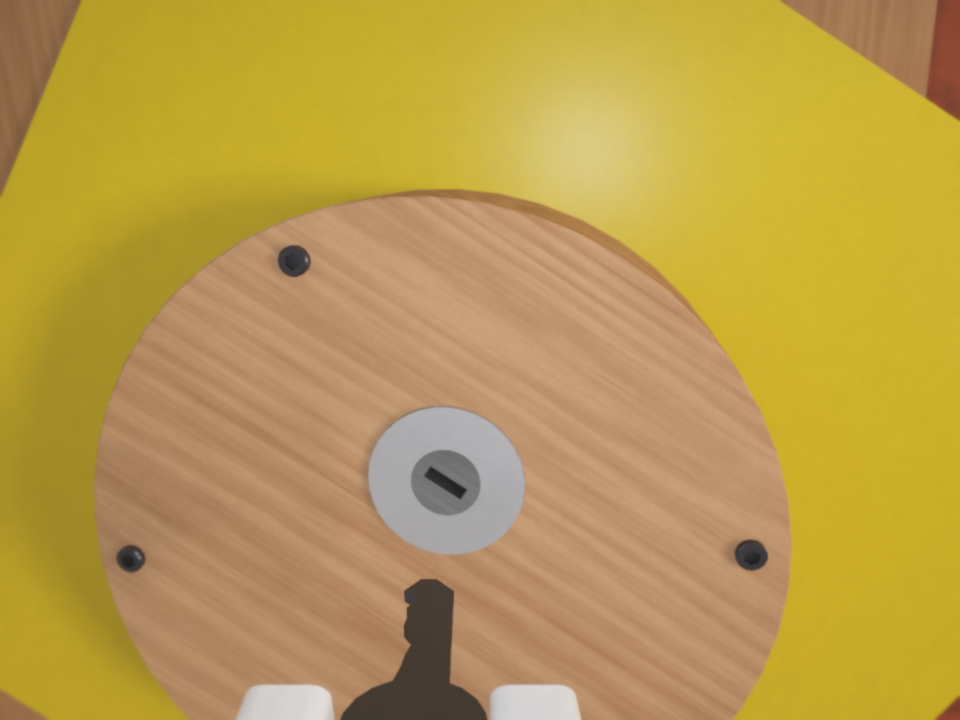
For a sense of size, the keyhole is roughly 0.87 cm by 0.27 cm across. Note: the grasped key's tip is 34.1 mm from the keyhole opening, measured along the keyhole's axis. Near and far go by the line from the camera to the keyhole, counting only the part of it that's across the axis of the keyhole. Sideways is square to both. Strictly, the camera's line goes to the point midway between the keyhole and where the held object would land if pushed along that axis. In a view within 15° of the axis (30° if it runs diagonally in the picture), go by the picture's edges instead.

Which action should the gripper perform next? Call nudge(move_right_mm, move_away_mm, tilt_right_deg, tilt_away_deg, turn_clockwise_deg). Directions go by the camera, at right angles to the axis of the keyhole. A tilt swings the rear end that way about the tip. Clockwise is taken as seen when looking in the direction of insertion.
nudge(-3.8, -0.7, -9, -2, 32)
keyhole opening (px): (445, 482)
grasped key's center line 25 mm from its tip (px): (416, 704)
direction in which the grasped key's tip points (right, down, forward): [0.00, -0.34, 0.94]
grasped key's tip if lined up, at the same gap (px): (407, 571)
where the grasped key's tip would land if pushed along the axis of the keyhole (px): (462, 493)
